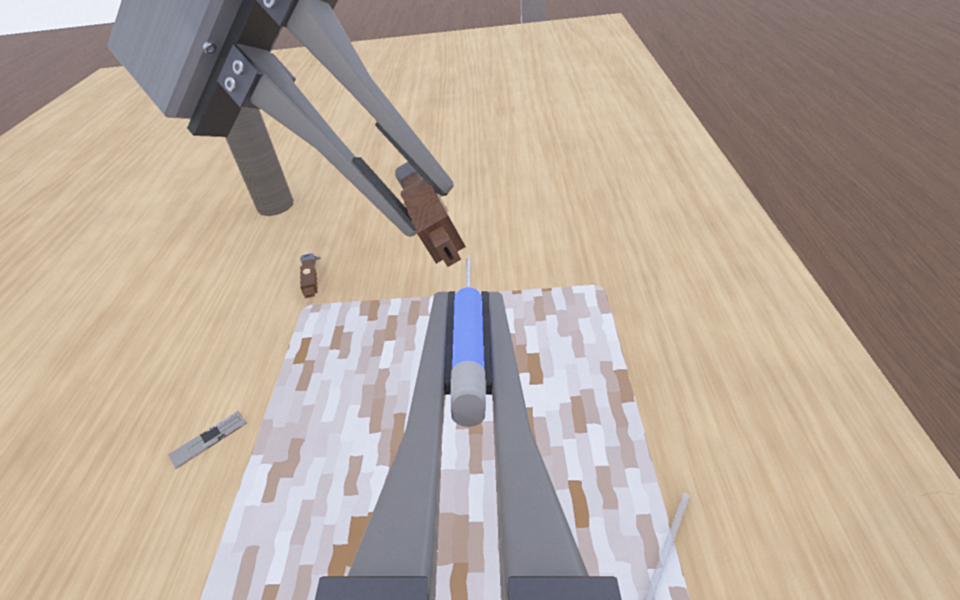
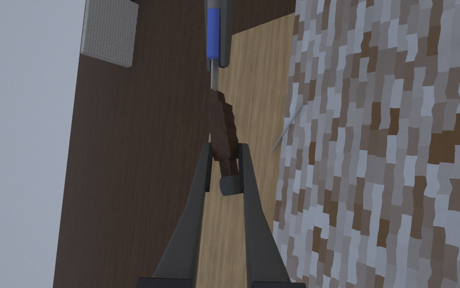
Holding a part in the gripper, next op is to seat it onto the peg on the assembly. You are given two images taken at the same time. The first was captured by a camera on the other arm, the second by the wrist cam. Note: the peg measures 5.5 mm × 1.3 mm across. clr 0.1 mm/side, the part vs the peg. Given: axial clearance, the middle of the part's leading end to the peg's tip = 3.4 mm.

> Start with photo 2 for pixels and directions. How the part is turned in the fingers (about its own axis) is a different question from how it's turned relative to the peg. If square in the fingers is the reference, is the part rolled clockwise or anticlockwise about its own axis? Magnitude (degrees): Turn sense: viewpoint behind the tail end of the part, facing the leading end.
anticlockwise, 29 degrees
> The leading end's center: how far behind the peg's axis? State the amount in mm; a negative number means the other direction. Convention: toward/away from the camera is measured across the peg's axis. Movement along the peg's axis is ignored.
-6
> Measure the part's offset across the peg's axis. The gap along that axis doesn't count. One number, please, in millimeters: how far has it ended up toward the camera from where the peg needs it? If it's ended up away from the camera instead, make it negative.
+6 mm
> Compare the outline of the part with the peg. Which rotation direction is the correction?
Counterclockwise
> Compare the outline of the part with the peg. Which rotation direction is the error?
Clockwise
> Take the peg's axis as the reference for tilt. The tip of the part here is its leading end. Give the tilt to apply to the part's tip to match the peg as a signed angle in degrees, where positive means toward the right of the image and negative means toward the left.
+10°
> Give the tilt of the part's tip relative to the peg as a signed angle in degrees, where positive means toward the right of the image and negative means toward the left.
-10°
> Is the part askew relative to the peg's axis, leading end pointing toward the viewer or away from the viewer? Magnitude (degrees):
away, 13 degrees
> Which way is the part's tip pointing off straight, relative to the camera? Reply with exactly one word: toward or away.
away
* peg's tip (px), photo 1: (468, 265)
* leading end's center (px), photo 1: (448, 253)
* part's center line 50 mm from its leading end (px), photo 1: (417, 190)
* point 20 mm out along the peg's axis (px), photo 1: (468, 233)
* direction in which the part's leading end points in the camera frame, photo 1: [0.27, 0.57, -0.78]
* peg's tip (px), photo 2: (214, 89)
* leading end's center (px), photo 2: (217, 93)
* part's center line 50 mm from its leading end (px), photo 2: (229, 170)
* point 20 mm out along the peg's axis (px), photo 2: (213, 119)
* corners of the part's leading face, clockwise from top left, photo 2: (209, 92), (216, 89), (224, 93), (217, 96)
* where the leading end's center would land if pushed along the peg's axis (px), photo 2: (217, 87)
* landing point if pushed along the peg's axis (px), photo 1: (448, 259)
